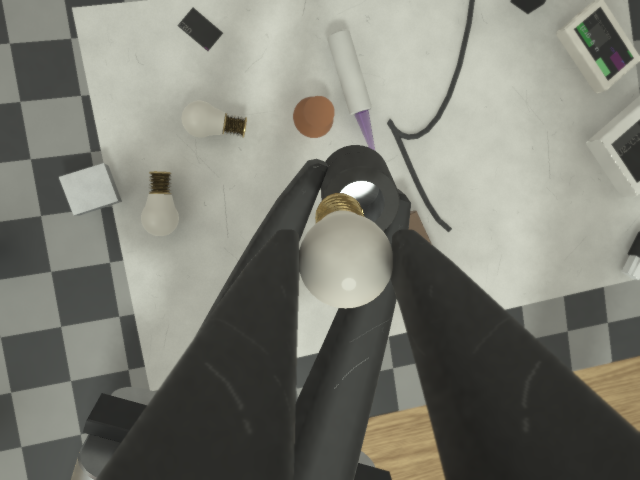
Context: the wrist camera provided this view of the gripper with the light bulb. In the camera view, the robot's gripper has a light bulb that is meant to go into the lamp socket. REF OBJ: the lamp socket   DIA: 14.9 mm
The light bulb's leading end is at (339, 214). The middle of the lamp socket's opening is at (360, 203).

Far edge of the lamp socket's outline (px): (364, 225)
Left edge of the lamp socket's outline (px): (337, 208)
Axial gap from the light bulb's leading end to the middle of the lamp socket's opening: 11 mm
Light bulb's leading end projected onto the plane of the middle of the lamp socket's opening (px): (337, 201)

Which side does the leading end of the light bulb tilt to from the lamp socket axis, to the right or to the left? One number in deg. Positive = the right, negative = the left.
0.0

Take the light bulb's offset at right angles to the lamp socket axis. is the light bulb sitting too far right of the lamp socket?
no

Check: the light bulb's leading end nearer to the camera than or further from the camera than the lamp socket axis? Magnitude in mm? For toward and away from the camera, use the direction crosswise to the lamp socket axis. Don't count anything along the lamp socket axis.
2 mm nearer

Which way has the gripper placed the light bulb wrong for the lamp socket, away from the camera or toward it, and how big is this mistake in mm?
Toward the camera, 2 mm.
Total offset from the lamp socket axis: 7 mm
